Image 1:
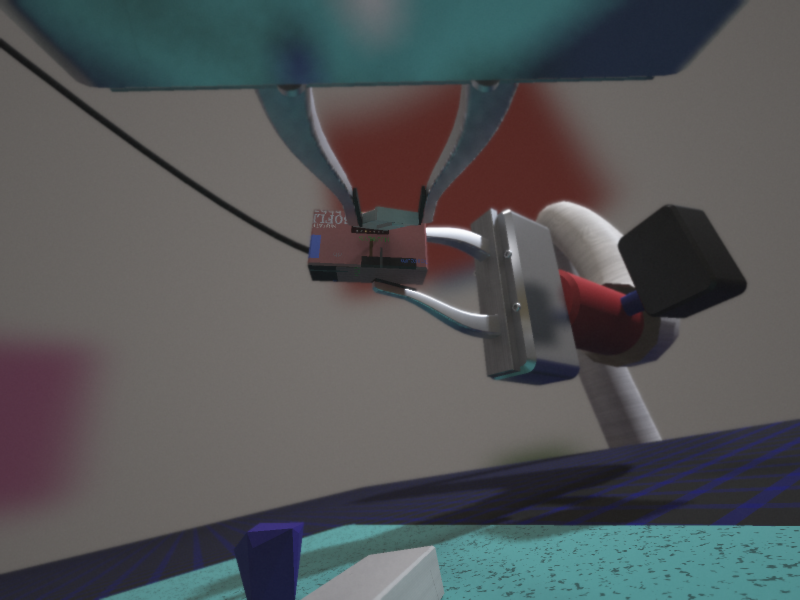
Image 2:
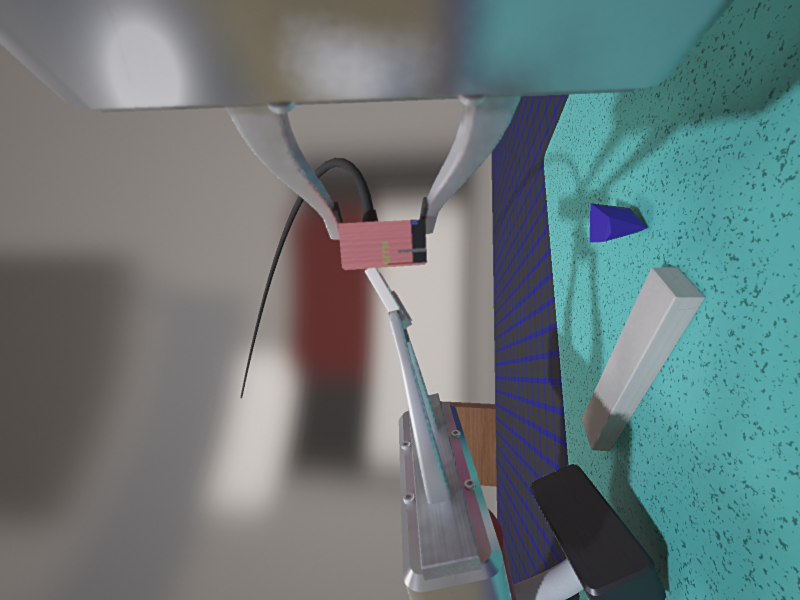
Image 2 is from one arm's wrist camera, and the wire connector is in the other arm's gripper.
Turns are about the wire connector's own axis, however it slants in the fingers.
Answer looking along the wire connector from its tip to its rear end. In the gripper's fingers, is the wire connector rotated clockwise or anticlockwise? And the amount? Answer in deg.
anticlockwise, 5.0°

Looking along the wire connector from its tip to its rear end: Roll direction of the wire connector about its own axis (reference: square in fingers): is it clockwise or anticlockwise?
anticlockwise

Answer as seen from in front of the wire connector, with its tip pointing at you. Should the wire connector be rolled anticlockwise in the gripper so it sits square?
no
